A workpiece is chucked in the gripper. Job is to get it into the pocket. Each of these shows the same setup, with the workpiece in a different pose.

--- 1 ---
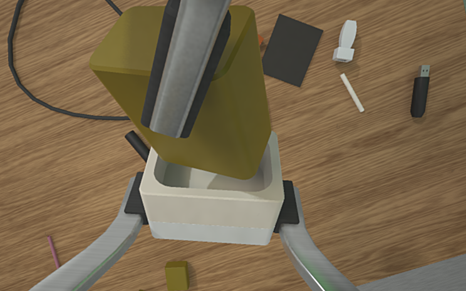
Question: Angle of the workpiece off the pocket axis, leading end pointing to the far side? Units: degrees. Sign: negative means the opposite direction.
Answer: 12

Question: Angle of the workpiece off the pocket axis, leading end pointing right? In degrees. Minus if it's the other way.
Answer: 15

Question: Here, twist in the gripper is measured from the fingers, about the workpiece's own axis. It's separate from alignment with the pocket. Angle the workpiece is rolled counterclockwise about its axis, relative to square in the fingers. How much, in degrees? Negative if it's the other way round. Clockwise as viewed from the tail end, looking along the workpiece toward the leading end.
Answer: -22

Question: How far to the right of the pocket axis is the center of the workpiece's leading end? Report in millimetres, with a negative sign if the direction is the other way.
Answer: 0

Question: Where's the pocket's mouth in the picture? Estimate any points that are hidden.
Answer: (214, 158)

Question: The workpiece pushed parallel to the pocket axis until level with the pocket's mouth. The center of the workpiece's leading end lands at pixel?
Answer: (213, 166)

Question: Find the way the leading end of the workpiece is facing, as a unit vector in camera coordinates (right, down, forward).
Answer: [0.26, 0.47, 0.84]

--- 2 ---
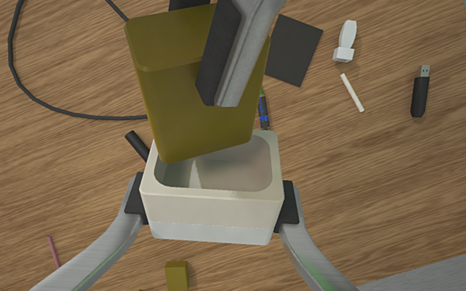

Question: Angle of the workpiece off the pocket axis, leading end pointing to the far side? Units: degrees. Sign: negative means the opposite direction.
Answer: 10

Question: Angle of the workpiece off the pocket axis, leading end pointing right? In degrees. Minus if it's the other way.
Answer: 0

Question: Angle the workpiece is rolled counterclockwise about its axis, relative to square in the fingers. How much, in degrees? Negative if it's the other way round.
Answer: 1

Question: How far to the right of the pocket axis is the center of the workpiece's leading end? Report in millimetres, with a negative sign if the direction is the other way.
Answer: -4

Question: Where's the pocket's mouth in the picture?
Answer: (214, 158)

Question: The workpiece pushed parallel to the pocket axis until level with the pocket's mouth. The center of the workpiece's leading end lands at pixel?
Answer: (200, 142)

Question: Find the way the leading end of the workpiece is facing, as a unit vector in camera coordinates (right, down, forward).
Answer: [-0.01, 0.51, 0.86]

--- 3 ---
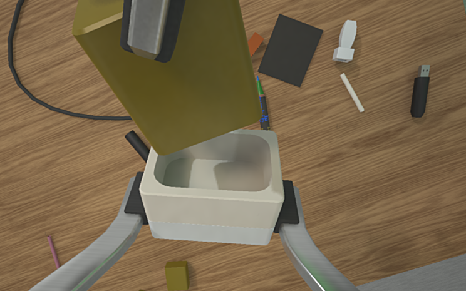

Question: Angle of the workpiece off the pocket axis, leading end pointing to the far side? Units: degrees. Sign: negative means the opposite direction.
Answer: 5

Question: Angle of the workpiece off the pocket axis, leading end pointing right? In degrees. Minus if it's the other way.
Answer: 17

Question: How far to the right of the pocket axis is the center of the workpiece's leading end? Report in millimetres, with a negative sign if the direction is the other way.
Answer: -3

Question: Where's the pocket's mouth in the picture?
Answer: (214, 158)

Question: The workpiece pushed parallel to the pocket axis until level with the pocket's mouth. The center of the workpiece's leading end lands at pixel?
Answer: (204, 158)

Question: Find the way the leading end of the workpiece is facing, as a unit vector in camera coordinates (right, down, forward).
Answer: [0.28, 0.56, 0.78]

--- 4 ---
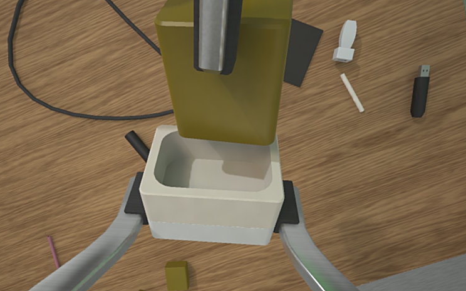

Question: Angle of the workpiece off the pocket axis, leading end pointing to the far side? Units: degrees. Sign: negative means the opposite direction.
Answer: 3

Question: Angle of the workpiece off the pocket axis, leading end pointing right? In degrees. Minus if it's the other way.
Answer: 5

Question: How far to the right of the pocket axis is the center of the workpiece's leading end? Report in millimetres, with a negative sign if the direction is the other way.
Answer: 4

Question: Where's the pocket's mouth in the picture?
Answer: (214, 158)

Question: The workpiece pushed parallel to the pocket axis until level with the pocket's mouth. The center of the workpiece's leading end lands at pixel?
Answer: (227, 139)

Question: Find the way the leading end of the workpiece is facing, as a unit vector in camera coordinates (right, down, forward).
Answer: [0.07, 0.62, 0.78]

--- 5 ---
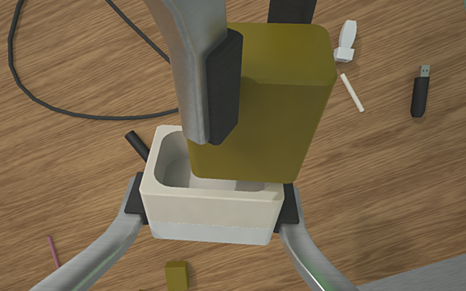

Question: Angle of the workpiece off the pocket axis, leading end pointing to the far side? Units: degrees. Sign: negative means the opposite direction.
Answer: 9

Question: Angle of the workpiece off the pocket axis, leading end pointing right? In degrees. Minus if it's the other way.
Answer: 2

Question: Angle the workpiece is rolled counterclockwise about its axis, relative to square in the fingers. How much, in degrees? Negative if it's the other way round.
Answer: 29

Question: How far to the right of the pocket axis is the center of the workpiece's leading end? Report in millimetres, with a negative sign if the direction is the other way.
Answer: 8

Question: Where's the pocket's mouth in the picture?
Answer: (214, 158)

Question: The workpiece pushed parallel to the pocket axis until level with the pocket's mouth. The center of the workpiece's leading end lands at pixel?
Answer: (242, 168)

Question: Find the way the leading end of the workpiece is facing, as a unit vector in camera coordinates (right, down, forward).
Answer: [0.03, 0.54, 0.84]

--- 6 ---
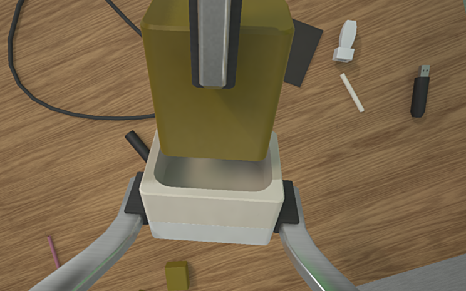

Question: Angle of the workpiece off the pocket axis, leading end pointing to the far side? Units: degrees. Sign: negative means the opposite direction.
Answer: 0

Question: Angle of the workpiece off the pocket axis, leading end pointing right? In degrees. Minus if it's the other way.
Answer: 0

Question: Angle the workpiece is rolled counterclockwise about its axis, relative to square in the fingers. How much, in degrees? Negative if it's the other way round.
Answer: 0

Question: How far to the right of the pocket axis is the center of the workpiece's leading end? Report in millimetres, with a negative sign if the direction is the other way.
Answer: 0

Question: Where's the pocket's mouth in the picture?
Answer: (214, 158)

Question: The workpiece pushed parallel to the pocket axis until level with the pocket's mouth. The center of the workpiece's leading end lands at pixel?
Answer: (214, 158)

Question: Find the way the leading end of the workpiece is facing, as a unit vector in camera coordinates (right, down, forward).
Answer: [-0.02, 0.65, 0.76]

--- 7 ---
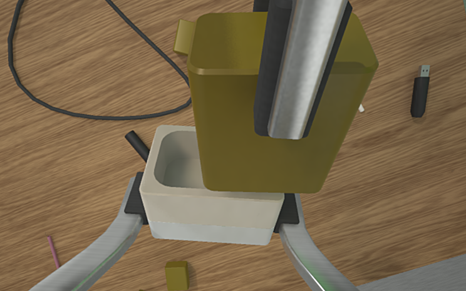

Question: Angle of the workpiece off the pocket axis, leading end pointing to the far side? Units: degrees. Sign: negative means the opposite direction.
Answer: 6

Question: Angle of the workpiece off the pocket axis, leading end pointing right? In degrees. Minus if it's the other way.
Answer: 3

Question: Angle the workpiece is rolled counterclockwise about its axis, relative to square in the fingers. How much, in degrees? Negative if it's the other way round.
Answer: 0

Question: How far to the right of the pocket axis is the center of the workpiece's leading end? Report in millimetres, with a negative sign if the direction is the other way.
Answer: 12

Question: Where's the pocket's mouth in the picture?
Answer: (214, 158)

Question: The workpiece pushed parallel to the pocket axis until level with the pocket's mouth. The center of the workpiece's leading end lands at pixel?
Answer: (255, 188)

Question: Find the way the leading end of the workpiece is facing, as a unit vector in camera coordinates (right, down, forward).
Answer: [0.05, 0.58, 0.81]

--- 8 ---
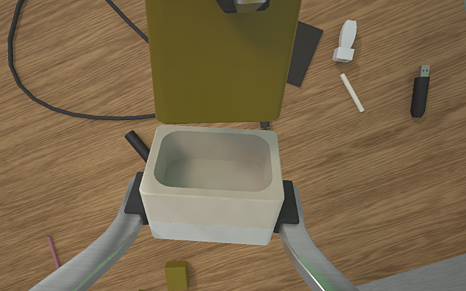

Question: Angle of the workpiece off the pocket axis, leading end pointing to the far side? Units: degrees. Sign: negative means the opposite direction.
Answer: -12

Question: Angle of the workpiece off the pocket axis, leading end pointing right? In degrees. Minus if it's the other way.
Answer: -1

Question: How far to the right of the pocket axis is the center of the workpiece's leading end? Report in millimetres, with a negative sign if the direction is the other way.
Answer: 0

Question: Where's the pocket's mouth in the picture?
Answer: (214, 158)

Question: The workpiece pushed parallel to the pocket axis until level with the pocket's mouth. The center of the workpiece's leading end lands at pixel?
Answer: (213, 164)

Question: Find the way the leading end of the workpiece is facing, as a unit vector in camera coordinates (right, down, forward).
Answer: [-0.03, 0.79, 0.61]
